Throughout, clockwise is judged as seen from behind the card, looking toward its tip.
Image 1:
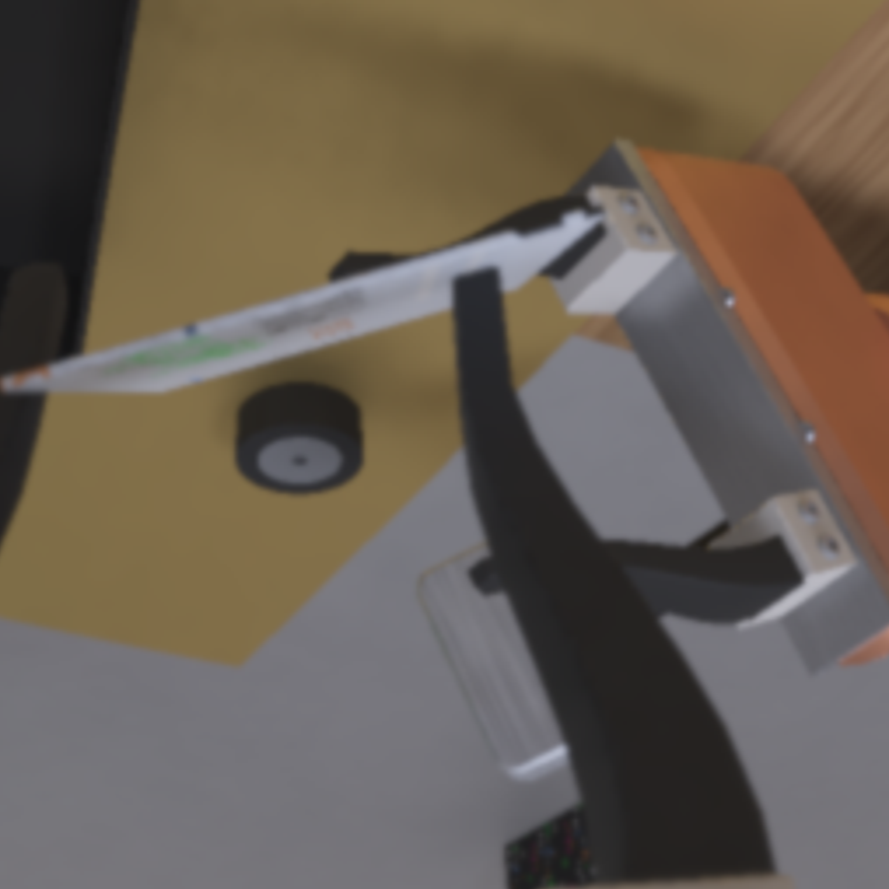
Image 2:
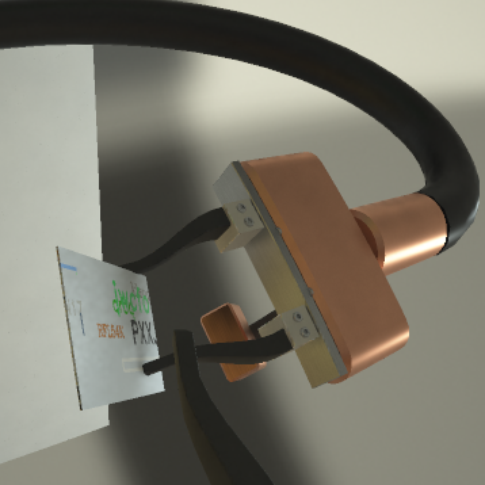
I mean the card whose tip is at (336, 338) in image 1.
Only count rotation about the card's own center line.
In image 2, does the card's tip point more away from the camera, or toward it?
toward
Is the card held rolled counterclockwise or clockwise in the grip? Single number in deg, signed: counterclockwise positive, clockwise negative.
16
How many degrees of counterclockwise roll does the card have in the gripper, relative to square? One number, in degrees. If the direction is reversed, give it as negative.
16
